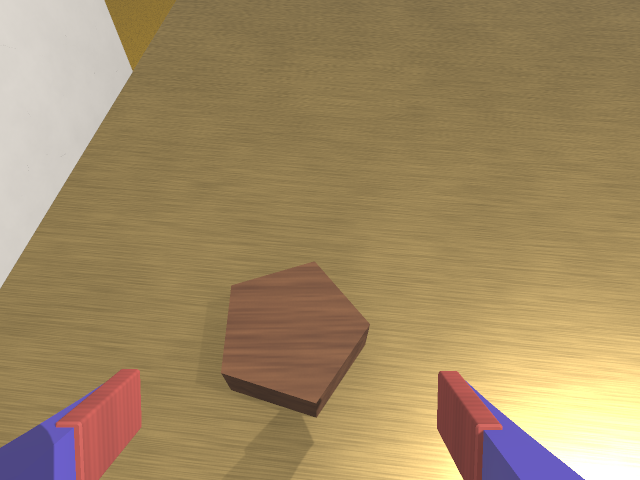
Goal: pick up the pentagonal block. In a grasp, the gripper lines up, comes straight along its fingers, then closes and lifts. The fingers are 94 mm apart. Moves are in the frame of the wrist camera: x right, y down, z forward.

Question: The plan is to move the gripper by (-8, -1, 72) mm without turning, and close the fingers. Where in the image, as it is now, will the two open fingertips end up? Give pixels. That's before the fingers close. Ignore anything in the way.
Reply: (186, 341) and (379, 342)

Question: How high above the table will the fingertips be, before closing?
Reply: 18 mm

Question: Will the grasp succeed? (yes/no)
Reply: yes
